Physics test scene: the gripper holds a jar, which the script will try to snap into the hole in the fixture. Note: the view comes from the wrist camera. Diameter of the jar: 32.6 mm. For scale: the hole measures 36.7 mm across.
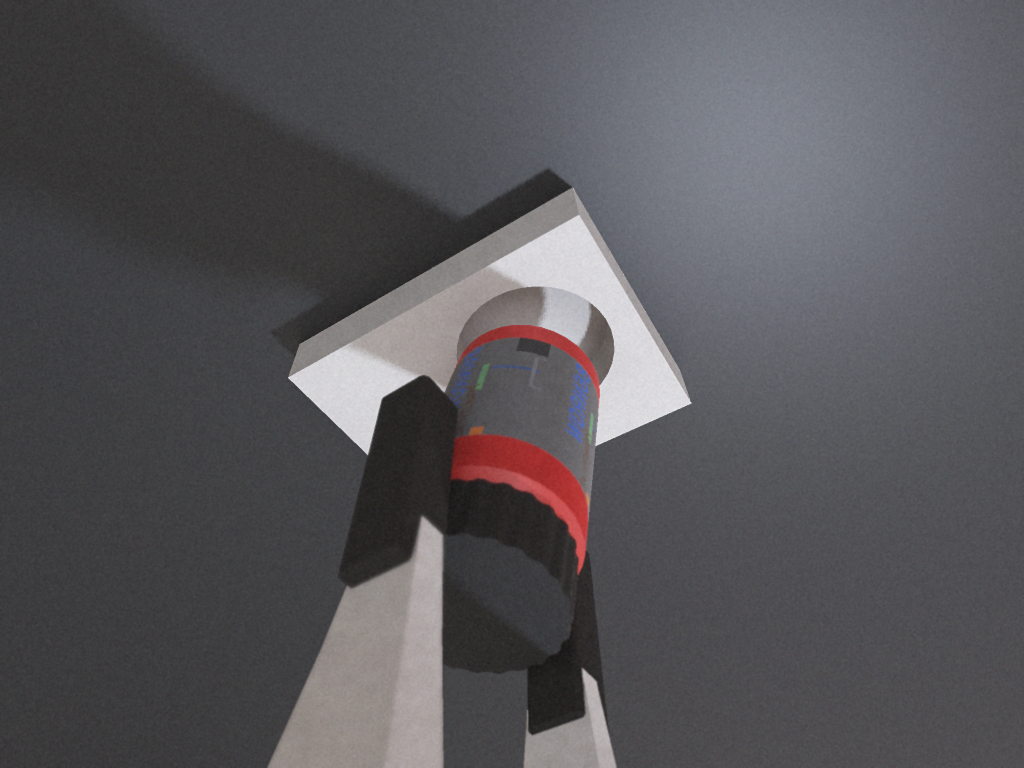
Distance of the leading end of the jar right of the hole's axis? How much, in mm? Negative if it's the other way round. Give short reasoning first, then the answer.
Leading end at (527, 385), hole at (535, 354)
Gap along the axis ≈ 9.3 mm
Pushed straight in, it lands at (525, 360)
Its miss has a component of 10.6 px left
Scale that way ≈ 4.29 px/mm
Offset = 10.6 / 4.29 = 2.5 mm
So: -2.5
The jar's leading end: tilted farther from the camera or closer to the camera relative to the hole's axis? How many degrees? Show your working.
Leading end at (527, 385)
50 mm back along its center line: (486, 546)
If it were straight, that would be at (540, 568)
The difference has a component of 21.3 px closer to the camera
At about 3.79 px/mm, that's 21.3 / 3.79 = 5.6 mm
Its rear end leans asin(5.6 / 50) = 6° that way, so its leading end points farther from the camera
So: 6 deg farther
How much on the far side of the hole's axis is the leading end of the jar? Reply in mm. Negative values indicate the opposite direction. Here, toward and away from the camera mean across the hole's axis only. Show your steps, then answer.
Leading end at (527, 385), hole at (535, 354)
Gap along the axis ≈ 9.3 mm
Pushed straight in, it lands at (525, 360)
Its miss has a component of 4.9 px farther from the camera
Scale that way ≈ 3.46 px/mm
Offset = 4.9 / 3.46 = 1.4 mm
So: 1.4
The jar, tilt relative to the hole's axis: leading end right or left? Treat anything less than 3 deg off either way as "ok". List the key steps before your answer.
Leading end at (527, 385)
50 mm back along its center line: (486, 546)
If it were straight, that would be at (540, 568)
The difference has a component of 51.3 px left
At about 5.95 px/mm, that's 51.3 / 5.95 = 8.6 mm
Its rear end leans asin(8.6 / 50) = 10° that way, so its leading end points right
So: right
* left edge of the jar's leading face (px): (465, 384)
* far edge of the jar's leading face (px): (530, 436)
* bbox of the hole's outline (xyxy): [456, 286, 614, 414]
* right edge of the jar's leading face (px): (591, 385)
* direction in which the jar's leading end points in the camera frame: [0.15, -0.53, 0.83]
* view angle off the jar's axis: 34 deg
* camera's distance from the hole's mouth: 16.8 cm
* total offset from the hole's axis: 2.9 mm
